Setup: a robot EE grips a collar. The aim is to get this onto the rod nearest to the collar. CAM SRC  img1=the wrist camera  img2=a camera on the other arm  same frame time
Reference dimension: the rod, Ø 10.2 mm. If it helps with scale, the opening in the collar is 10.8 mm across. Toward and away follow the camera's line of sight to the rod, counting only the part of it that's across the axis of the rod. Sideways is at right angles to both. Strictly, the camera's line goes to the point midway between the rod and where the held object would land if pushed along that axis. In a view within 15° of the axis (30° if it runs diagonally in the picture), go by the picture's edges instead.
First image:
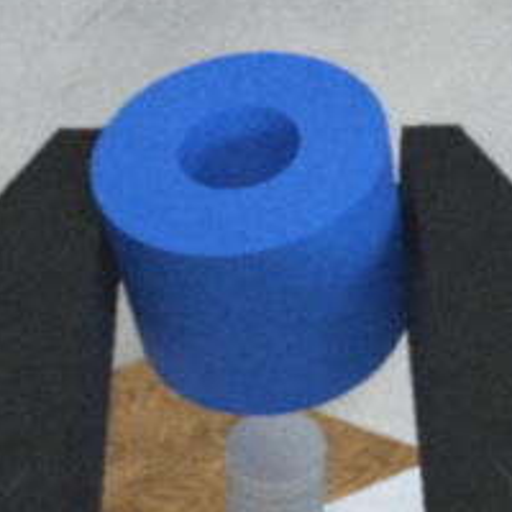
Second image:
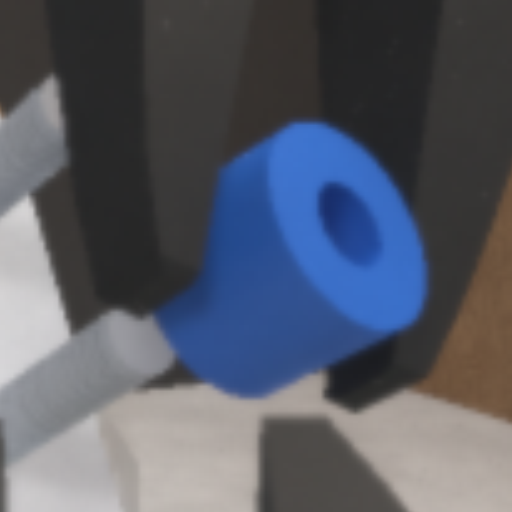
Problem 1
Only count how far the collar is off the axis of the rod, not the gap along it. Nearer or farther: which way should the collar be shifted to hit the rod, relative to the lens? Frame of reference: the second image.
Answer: Farther

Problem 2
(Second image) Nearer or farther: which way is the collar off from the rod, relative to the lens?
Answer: Nearer

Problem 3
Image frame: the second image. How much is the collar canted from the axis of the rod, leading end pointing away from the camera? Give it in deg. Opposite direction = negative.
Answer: -10

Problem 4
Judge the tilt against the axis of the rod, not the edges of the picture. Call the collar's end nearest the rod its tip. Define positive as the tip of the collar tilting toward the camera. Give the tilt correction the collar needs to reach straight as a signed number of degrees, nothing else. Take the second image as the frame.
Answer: -10
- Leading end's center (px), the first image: (274, 309)
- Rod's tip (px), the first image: (275, 445)
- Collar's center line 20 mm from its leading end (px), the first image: (240, 155)
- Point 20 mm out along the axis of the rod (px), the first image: (275, 295)
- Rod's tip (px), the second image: (143, 337)
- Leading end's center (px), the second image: (218, 299)
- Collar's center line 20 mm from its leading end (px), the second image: (343, 228)
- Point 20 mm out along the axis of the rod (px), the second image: (236, 276)
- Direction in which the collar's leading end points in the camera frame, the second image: [-0.68, 0.35, 0.65]
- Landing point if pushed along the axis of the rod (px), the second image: (141, 348)
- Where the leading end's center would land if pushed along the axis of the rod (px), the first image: (274, 433)
